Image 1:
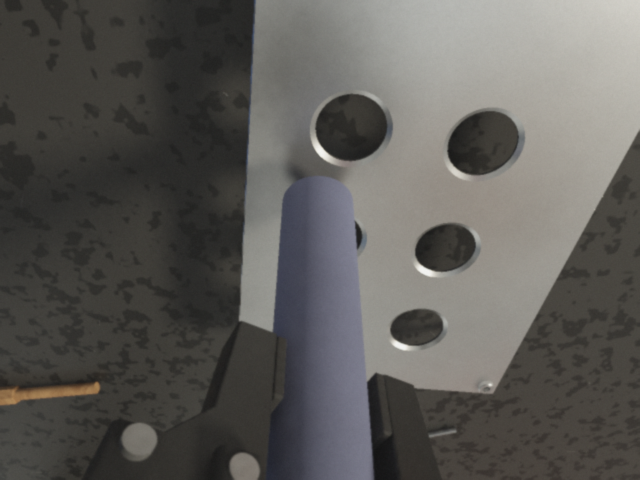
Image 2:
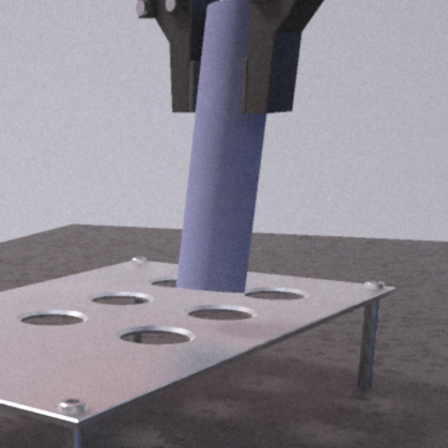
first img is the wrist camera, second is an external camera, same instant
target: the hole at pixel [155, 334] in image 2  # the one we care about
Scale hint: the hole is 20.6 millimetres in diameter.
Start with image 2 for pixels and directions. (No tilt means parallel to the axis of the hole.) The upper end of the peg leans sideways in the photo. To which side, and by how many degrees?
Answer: Right, 4°
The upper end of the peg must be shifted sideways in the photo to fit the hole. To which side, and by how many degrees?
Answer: Left, 4°
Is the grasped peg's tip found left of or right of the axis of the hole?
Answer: right
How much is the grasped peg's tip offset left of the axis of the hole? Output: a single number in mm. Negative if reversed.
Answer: -15
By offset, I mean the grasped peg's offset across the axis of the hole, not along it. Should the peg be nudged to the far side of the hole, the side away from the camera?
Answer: No
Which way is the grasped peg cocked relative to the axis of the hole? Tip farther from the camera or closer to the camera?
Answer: closer
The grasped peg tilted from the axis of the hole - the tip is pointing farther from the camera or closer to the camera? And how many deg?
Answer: closer, 8 degrees
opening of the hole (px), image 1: (351, 130)
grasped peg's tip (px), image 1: (317, 203)
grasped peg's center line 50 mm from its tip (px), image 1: (317, 359)
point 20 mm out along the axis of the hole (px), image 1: (356, 164)
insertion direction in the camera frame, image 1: [-0.01, -0.60, 0.80]
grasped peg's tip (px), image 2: (210, 289)
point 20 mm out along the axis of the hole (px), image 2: (157, 268)
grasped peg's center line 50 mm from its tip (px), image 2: (230, 119)
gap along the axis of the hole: 12 mm
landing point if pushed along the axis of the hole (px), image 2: (208, 327)
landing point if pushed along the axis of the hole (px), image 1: (317, 183)
